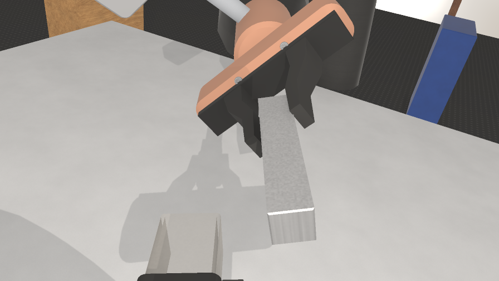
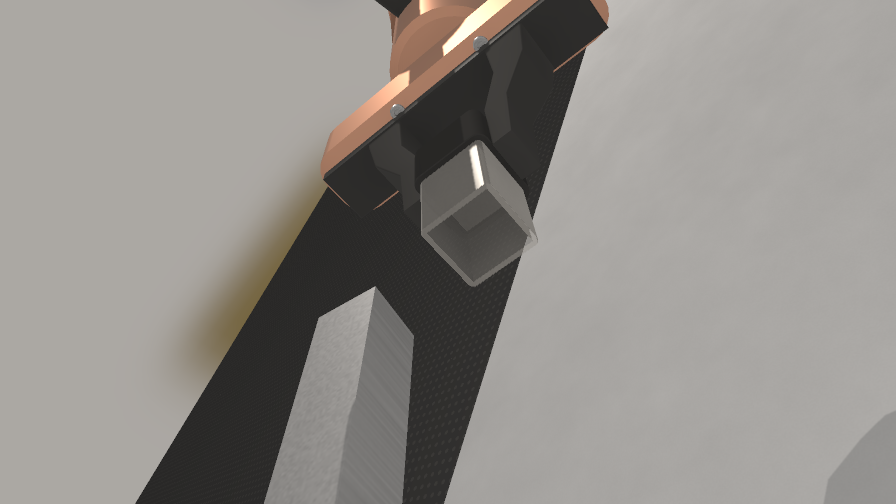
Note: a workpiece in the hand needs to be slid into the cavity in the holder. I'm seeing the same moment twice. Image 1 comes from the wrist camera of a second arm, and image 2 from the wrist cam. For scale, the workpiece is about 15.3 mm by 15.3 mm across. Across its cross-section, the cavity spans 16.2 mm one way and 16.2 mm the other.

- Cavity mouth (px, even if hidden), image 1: [193, 235]
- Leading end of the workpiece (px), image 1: [292, 228]
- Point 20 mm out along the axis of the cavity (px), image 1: [199, 196]
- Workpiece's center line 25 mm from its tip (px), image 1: [285, 179]
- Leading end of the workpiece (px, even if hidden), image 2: [366, 325]
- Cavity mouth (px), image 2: [479, 237]
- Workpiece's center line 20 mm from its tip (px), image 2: [356, 381]
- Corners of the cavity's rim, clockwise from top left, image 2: [426, 233], [486, 188], [532, 241], [473, 282]
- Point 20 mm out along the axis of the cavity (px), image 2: [487, 288]
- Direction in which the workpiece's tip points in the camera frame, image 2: [0.00, -0.46, 0.89]
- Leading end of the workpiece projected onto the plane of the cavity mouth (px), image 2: [367, 318]
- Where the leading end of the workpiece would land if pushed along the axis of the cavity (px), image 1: [293, 234]
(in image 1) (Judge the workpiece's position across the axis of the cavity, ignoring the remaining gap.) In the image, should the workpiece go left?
Yes
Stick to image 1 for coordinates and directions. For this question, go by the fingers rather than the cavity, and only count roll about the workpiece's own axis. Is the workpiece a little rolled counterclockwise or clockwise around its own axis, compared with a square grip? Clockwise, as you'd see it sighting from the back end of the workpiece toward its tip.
Counterclockwise
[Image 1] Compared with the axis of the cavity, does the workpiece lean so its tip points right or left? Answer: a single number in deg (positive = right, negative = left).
1
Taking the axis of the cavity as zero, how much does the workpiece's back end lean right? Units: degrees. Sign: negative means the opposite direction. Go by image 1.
-1
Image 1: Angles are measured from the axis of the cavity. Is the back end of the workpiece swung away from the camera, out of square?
No
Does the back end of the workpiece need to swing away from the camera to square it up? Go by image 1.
Yes
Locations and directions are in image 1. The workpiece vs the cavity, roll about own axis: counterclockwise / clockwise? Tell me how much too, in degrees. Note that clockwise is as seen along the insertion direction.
7 degrees clockwise
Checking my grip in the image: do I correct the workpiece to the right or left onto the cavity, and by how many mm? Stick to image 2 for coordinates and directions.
Right, 24.9 mm
